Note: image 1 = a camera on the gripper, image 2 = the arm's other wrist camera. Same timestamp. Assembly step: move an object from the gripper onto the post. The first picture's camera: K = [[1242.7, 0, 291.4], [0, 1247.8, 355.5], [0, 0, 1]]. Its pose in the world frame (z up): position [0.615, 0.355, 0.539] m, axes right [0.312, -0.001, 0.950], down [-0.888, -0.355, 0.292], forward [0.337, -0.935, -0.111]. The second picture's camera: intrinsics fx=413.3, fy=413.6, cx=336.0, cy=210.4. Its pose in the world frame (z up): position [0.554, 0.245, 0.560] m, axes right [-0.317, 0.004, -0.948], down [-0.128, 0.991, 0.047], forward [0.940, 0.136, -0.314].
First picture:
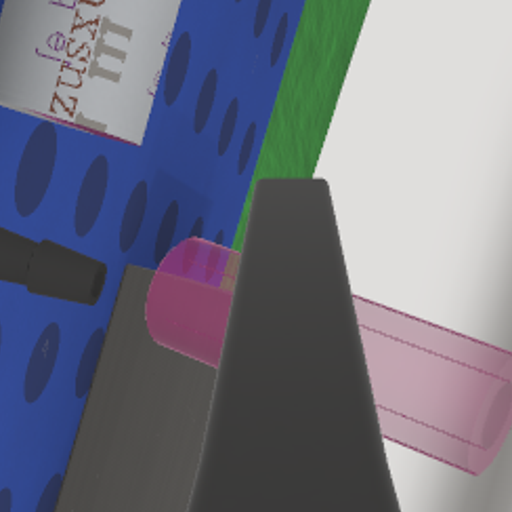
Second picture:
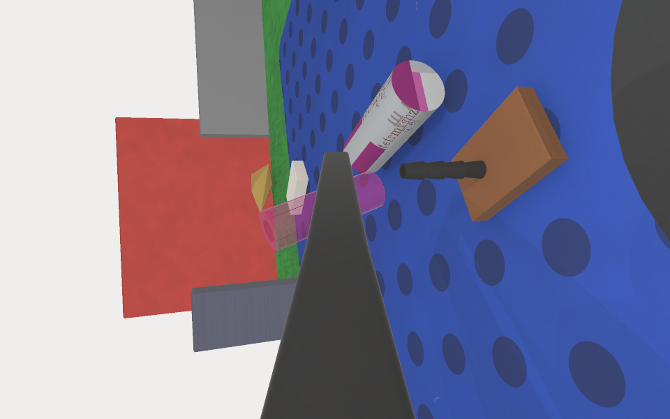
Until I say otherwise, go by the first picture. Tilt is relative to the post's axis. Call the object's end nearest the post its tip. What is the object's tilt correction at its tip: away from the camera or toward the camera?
The tip needs 19° toward the camera.
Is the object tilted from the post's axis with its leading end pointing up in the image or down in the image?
Up
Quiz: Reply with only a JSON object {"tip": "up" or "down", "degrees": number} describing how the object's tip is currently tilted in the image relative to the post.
{"tip": "up", "degrees": 4}
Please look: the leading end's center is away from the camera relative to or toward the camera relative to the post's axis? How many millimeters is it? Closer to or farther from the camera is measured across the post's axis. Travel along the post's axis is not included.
Toward, 4.3 mm
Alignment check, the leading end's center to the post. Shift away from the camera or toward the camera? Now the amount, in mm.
Away, 4.3 mm
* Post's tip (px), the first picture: (98, 284)
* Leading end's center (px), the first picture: (178, 290)
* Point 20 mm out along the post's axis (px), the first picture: (303, 347)
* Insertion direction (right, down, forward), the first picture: [-0.95, -0.29, 0.11]
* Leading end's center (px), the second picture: (374, 188)
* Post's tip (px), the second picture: (402, 170)
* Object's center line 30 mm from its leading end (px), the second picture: (272, 229)
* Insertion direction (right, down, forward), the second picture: [0.95, -0.05, 0.31]
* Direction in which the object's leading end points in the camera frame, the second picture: [0.84, -0.34, 0.43]
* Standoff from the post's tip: 8.4 mm
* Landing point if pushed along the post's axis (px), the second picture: (402, 187)
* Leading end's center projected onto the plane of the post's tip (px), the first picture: (90, 263)
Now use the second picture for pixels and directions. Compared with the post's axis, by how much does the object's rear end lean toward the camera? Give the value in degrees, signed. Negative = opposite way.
10
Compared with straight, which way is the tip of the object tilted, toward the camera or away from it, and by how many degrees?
Away from the camera, 10°
